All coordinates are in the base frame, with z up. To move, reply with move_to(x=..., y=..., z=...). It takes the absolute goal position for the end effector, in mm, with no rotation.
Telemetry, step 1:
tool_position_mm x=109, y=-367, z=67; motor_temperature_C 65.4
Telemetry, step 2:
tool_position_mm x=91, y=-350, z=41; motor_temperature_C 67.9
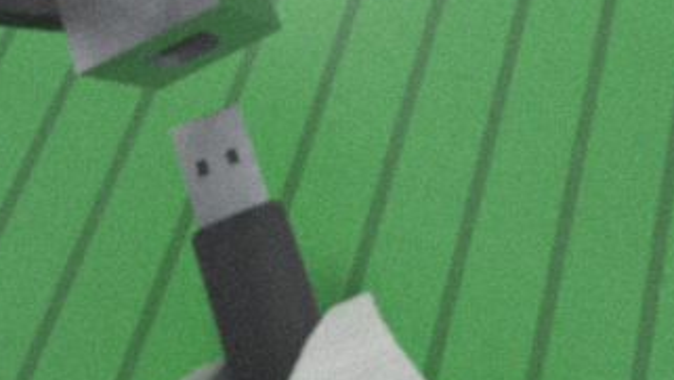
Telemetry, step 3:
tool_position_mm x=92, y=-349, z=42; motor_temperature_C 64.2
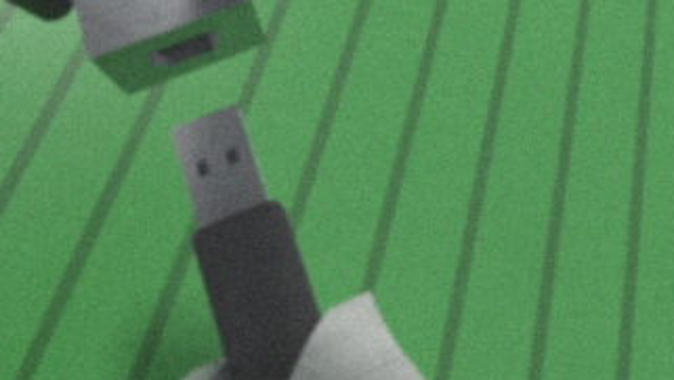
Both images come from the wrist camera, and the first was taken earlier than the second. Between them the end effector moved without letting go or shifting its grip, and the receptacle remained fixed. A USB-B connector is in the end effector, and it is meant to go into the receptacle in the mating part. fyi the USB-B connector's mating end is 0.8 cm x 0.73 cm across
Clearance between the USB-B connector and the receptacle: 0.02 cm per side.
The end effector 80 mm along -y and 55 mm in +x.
move_to(x=147, y=-429, z=42)
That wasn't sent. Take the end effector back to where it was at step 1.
move_to(x=109, y=-367, z=67)
